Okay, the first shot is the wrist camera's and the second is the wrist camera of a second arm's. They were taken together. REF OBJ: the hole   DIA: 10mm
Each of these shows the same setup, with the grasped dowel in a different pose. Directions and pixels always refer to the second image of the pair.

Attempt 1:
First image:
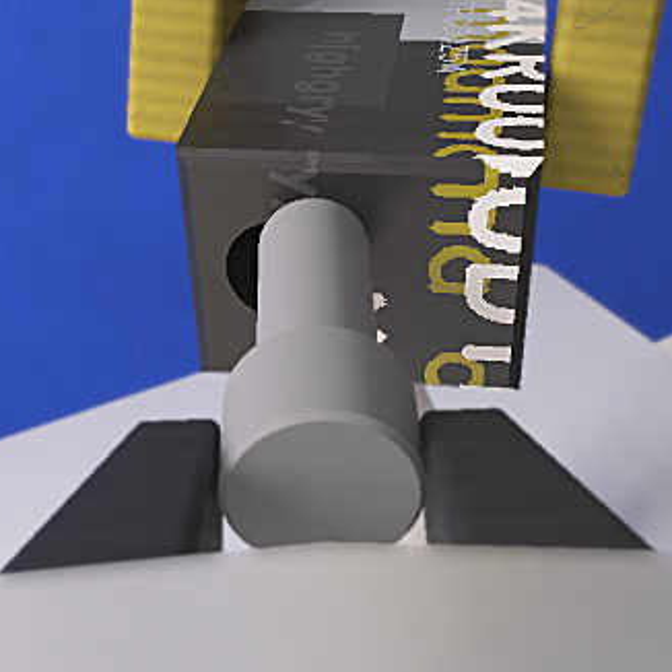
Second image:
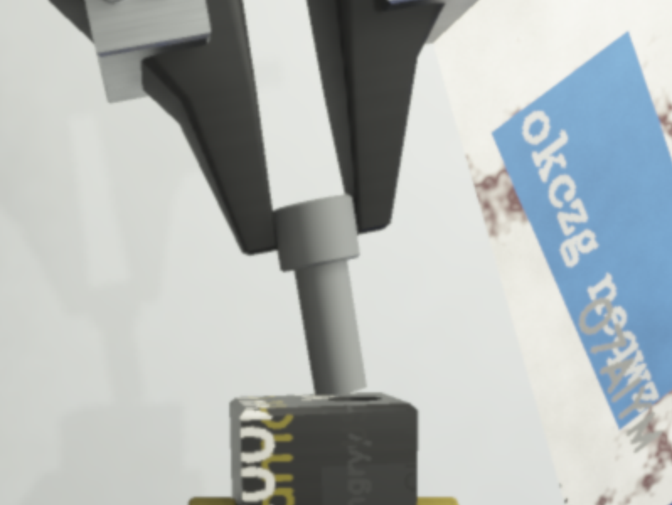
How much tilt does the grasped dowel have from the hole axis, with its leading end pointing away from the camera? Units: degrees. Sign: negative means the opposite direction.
2

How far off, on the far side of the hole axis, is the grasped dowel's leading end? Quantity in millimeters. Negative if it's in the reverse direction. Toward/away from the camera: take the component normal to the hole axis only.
-4.3

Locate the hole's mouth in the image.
(354, 398)

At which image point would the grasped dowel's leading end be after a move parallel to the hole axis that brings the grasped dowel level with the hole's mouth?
(340, 401)

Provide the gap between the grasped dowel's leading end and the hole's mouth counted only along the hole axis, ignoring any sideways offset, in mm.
1.9

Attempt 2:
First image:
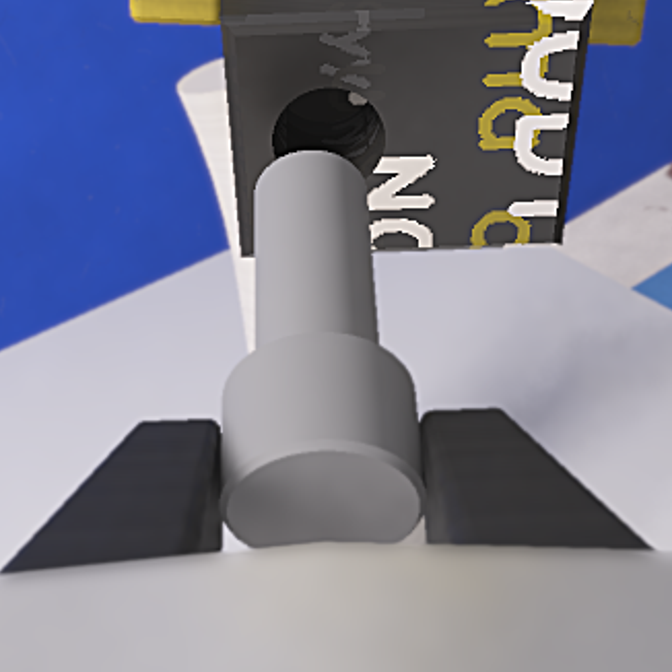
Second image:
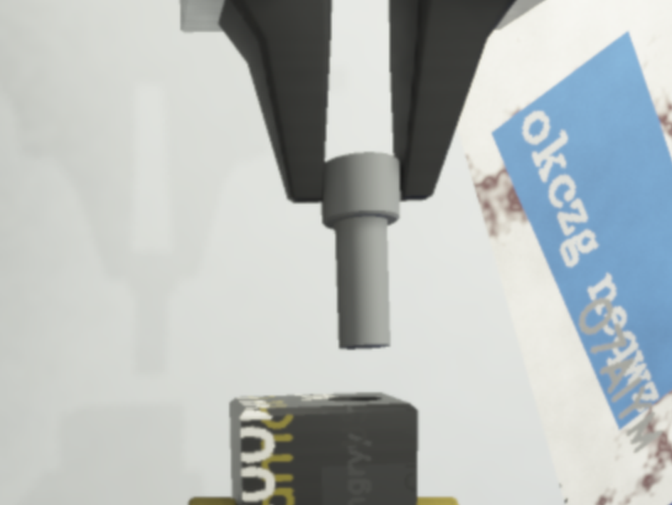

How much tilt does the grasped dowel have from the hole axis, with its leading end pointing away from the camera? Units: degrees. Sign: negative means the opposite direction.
-8

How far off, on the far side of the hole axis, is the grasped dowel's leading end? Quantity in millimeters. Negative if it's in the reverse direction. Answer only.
0.3

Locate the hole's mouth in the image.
(354, 398)

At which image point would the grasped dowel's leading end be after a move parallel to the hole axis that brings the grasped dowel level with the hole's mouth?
(364, 398)

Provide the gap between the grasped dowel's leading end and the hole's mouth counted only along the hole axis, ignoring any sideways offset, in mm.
9.3

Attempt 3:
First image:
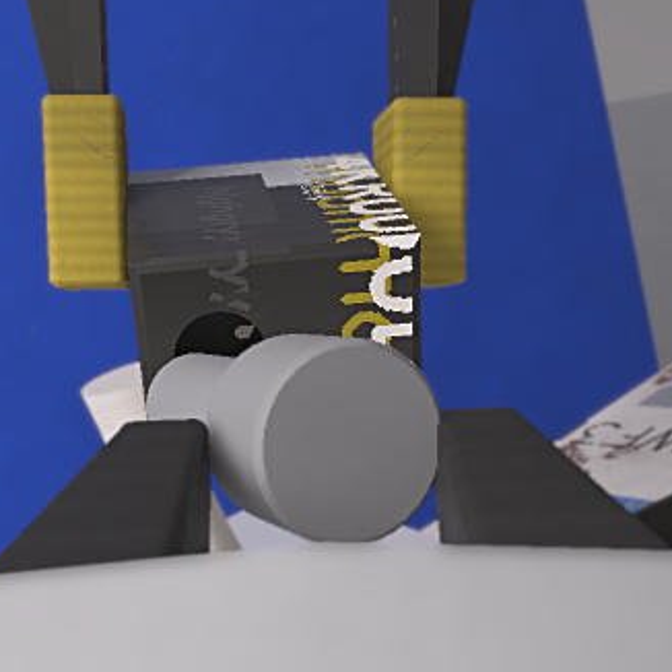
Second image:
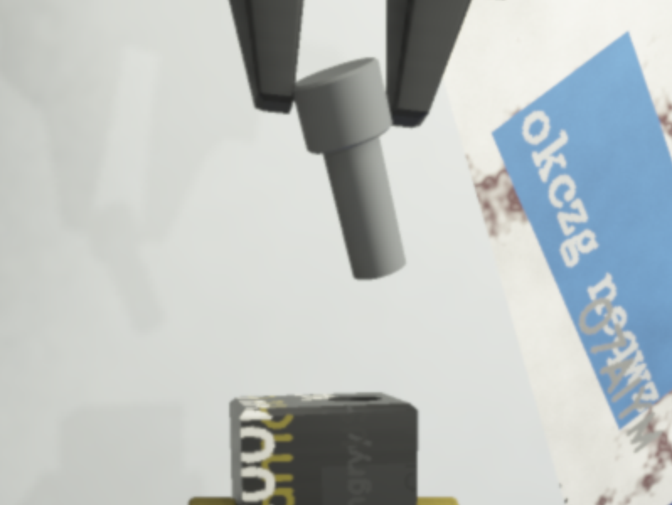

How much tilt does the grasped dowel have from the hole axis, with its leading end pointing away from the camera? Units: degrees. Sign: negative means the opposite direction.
21

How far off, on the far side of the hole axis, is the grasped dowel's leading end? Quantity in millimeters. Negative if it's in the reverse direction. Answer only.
-3.7

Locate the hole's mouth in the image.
(354, 398)

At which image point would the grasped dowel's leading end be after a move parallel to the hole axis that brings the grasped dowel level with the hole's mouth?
(378, 400)

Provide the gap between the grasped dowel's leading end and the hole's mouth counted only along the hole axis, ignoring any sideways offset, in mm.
22.6

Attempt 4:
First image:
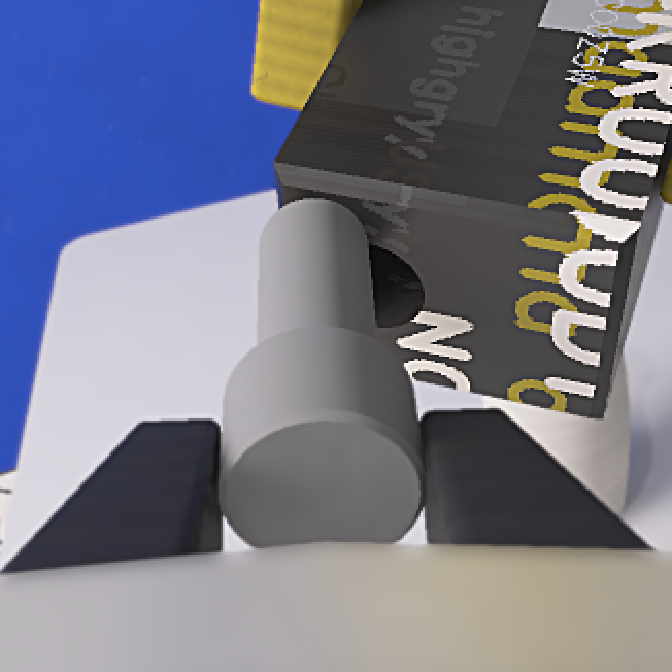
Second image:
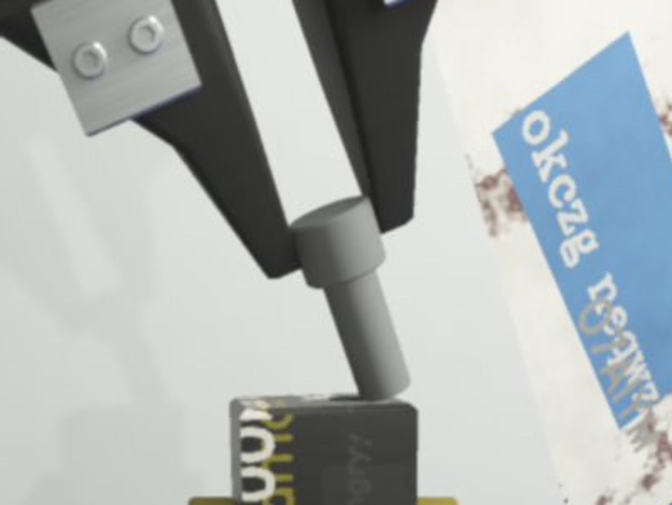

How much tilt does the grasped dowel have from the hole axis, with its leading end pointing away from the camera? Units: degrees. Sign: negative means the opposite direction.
17

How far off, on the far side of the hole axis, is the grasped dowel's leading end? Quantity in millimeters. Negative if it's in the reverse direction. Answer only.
-4.1

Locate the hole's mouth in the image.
(354, 398)

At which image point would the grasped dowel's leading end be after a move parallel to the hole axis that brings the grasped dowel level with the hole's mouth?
(385, 400)

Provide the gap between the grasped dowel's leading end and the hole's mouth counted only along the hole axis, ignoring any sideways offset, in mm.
2.1

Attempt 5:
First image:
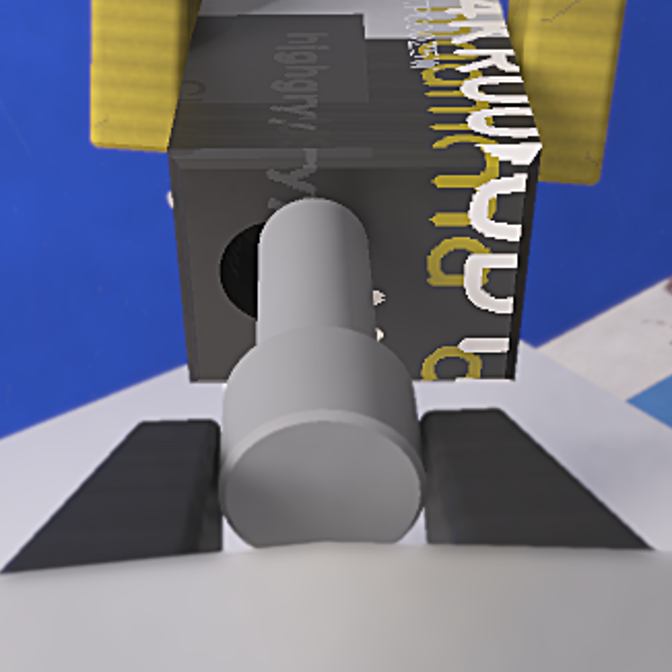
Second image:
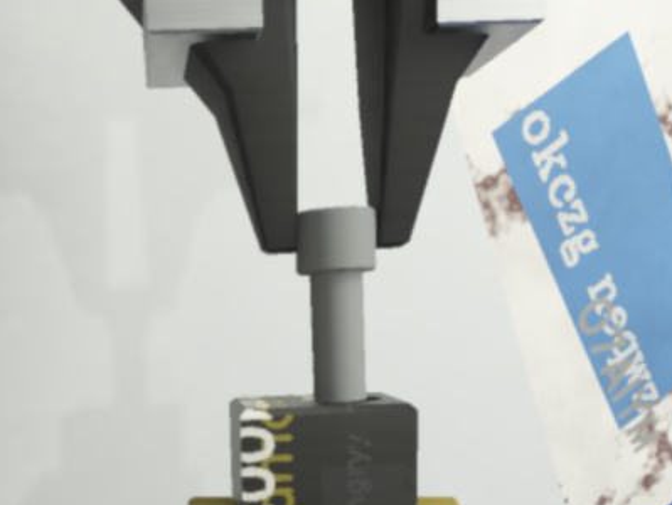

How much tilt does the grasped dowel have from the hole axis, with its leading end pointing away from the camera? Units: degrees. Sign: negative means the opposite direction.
-1

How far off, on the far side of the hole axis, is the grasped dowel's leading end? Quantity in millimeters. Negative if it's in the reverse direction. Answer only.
-3.2

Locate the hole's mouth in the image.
(354, 398)

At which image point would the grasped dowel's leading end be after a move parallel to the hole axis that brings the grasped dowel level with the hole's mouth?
(339, 400)

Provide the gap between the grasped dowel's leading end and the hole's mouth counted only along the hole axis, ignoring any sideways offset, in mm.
0.3
